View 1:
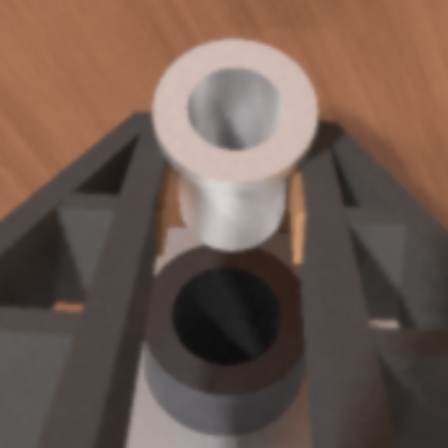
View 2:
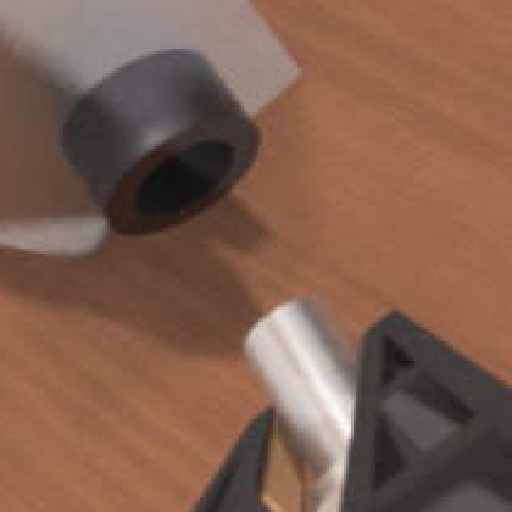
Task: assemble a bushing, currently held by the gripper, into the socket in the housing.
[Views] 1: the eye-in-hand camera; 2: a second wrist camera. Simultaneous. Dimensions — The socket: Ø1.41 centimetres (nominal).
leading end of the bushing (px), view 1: [232, 201]
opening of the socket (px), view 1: [226, 314]
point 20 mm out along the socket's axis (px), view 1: [231, 226]
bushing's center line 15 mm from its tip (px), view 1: [234, 139]
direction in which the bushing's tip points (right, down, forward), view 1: [-0.01, 0.57, 0.82]
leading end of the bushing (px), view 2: [289, 329]
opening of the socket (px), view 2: [185, 179]
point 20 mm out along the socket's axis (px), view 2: [270, 307]
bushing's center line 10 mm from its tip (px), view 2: [330, 397]
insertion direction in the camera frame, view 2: [-0.54, -0.77, 0.33]
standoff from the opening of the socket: 23.2 mm
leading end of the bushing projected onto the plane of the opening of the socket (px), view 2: [189, 180]
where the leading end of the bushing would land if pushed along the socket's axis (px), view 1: [226, 306]

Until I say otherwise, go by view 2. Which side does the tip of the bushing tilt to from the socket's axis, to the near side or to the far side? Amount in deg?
10° to the far side

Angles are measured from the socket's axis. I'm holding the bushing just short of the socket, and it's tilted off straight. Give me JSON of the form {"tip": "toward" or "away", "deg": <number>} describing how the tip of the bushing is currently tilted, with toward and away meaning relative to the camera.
{"tip": "away", "deg": 10}

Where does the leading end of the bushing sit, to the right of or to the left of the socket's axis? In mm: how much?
0.4 mm right

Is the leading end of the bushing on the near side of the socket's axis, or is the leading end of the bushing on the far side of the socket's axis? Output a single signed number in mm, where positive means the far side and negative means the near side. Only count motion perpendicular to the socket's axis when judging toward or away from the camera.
1.2

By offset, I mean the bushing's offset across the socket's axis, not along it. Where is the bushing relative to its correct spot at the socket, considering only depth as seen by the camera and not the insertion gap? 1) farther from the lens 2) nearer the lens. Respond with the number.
1
